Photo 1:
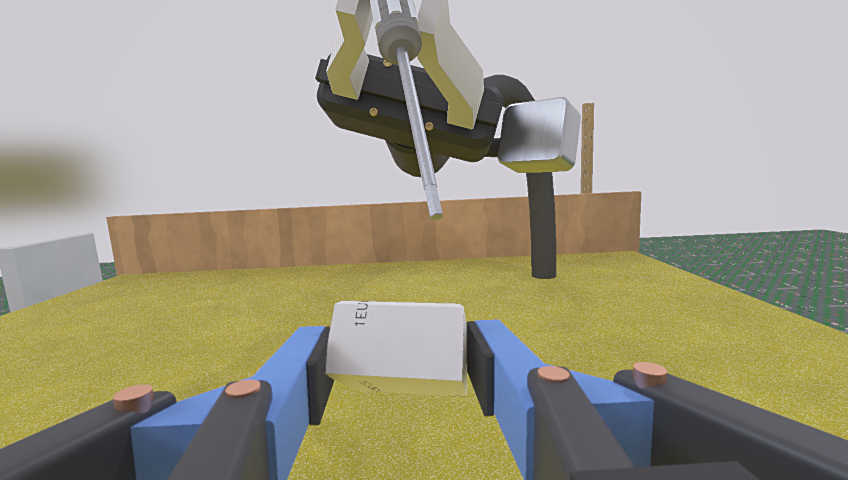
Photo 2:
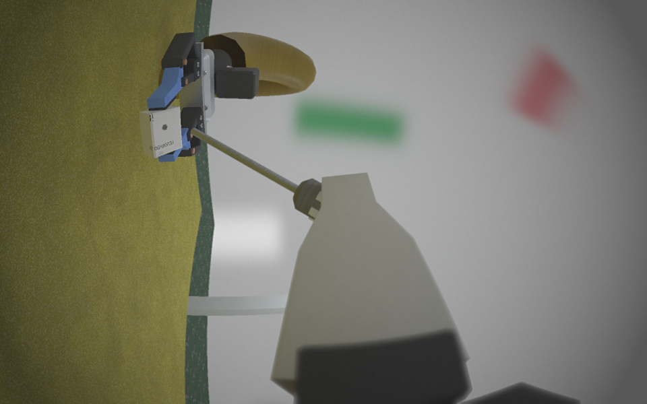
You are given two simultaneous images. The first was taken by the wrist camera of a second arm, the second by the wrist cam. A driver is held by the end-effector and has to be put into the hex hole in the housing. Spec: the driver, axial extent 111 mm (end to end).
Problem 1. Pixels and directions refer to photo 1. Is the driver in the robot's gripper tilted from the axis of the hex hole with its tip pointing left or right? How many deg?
13.8 degrees right
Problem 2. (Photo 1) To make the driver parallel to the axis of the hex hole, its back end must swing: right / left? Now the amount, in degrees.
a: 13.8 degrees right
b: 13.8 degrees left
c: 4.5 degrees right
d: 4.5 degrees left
a
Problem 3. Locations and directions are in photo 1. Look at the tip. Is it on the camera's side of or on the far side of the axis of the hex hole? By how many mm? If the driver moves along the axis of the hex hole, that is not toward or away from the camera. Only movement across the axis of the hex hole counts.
0.8 mm to the camera's side
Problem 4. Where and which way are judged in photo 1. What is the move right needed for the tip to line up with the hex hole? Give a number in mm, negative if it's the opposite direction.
-1.7
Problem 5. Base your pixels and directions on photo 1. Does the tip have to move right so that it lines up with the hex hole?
no
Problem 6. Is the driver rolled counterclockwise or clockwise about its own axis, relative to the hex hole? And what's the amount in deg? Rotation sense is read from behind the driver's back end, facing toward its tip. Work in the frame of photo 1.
Hard to tell from this view: somewhere between 27.0 degrees clockwise and 6.0 degrees counterclockwise. I'd look again from closer, or from another side.
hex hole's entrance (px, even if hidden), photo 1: (423, 320)
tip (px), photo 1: (436, 217)
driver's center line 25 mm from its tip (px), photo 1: (422, 148)
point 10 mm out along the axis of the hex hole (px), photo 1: (425, 282)
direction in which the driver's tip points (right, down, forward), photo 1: [0.17, 0.87, -0.46]
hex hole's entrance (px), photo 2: (164, 127)
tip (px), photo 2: (192, 130)
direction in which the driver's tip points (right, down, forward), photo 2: [-0.86, -0.49, 0.14]
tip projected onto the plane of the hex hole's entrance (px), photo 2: (165, 124)
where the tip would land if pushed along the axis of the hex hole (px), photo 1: (429, 319)
